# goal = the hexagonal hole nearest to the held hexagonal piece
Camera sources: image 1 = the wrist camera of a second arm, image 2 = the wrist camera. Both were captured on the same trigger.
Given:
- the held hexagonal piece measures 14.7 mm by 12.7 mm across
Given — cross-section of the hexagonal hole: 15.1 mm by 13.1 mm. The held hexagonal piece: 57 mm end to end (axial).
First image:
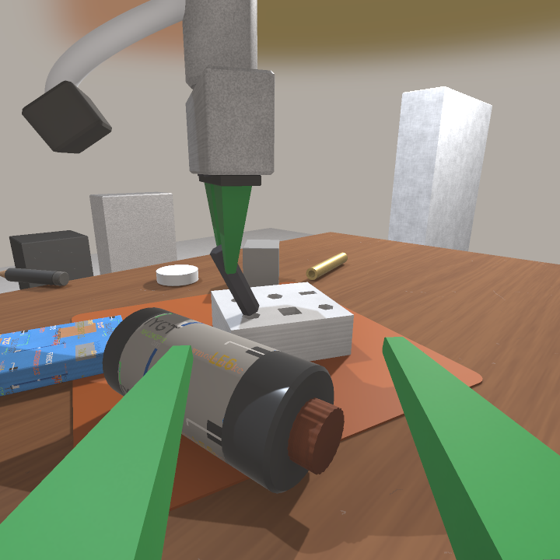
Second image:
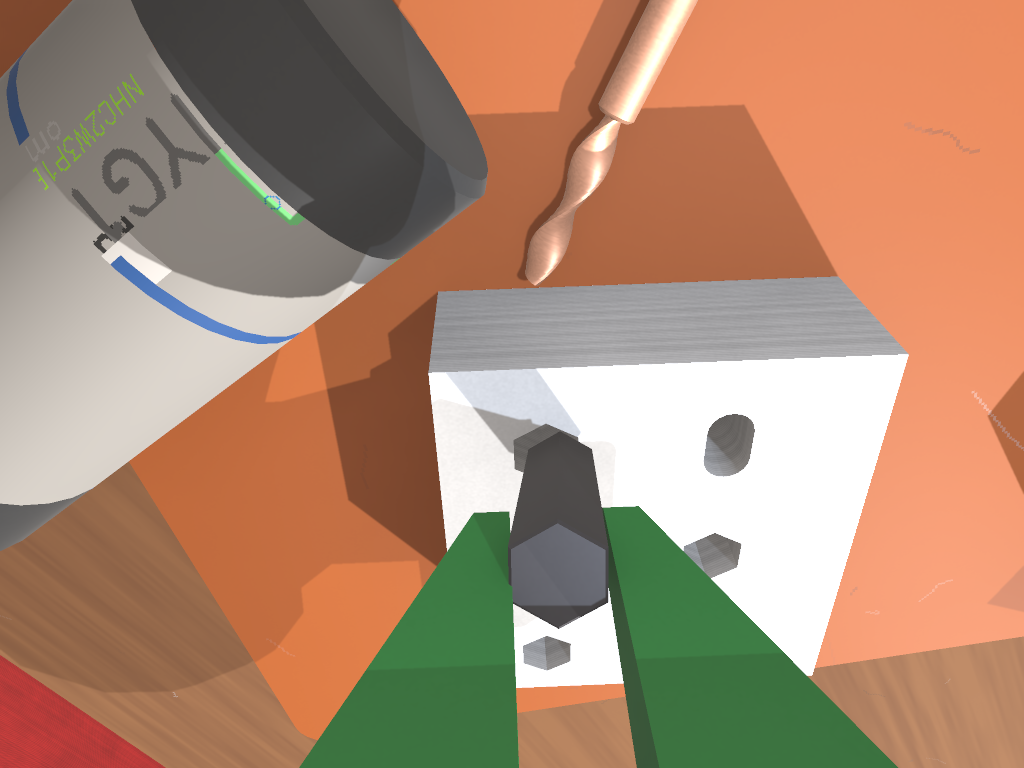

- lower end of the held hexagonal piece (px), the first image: x=251, y=310
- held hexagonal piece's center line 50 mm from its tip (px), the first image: x=223, y=257
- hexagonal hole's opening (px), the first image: x=251, y=315
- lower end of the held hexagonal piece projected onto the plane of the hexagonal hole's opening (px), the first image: x=251, y=314
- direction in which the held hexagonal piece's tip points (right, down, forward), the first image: [0.39, 0.80, 0.46]
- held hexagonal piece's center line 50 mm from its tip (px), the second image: x=558, y=554
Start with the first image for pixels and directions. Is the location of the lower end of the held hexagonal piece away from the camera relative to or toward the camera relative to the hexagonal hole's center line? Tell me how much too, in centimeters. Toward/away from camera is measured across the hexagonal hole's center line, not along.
away, 0.28 cm
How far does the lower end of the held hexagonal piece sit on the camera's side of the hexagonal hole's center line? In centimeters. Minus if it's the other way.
-0.28
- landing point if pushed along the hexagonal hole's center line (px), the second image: x=559, y=456
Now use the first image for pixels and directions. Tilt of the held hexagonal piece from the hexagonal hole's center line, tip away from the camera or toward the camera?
away
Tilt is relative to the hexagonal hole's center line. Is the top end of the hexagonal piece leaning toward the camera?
Yes
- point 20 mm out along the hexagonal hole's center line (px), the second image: x=553, y=521
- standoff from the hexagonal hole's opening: 0.31 cm
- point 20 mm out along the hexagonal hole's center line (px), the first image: x=250, y=291
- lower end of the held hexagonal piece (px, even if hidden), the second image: x=560, y=466
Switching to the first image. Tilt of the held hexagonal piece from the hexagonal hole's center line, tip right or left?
right
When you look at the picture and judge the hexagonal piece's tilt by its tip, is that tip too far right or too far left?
The tip is too far right.
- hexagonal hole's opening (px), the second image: x=546, y=453
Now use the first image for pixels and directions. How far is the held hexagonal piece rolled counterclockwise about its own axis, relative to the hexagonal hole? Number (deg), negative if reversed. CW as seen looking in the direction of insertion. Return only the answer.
0
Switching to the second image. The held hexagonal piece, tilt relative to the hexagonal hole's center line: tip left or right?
right
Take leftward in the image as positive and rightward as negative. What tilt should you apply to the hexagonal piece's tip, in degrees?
2°
